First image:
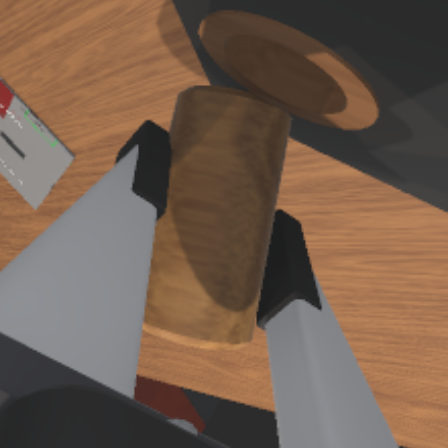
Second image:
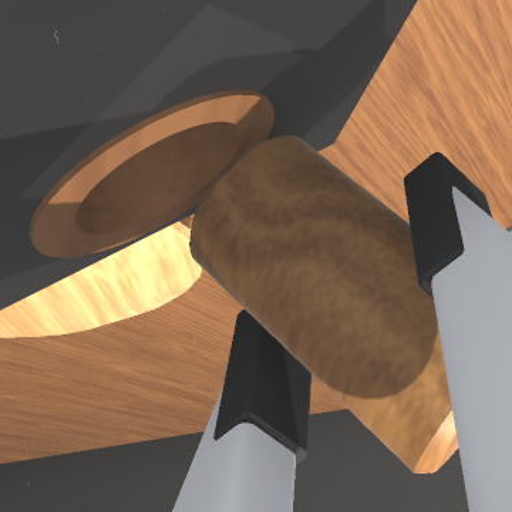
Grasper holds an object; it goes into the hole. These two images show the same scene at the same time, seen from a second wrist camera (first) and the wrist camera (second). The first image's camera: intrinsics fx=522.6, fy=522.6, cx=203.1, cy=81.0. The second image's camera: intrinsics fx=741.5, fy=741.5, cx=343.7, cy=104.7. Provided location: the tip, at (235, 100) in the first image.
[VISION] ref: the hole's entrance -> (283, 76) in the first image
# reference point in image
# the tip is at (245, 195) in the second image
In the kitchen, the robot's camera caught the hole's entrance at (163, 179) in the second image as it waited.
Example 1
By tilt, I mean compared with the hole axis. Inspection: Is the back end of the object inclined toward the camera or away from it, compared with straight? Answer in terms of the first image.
The back end is inclined 3° away from the camera.

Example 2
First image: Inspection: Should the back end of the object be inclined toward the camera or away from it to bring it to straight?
The back end should be inclined 3° toward the camera.

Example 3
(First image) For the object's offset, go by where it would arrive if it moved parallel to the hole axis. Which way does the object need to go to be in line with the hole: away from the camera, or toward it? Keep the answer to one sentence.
It needs to go toward the camera.

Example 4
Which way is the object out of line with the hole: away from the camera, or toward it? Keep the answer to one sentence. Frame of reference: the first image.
It is out of line away from the camera.

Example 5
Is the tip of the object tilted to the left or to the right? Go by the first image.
The tip is tilted to the left.

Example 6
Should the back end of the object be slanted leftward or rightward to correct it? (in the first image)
It should be slanted leftward.
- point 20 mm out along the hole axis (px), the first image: (240, 152)
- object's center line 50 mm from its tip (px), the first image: (193, 303)
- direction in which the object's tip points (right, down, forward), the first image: [0.21, -0.95, 0.24]
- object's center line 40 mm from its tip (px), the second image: (406, 336)
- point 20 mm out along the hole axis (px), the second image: (224, 280)
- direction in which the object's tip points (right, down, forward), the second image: [-0.73, -0.53, 0.43]
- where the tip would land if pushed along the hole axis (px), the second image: (231, 173)
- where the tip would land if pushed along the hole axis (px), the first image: (245, 84)

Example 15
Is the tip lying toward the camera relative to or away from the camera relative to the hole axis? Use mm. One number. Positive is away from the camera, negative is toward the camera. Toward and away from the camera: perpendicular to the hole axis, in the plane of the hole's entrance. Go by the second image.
17.0

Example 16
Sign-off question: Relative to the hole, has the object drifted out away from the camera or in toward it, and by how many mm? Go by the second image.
Out away from the camera, 17.0 mm

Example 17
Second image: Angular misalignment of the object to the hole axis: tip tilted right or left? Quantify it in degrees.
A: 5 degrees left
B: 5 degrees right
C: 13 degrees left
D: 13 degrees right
C

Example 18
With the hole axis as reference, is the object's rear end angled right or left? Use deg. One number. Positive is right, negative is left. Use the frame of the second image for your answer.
13

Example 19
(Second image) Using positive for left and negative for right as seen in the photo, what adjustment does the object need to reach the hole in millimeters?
+10.6 mm

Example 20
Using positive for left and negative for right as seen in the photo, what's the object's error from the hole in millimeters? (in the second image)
-10.6 mm
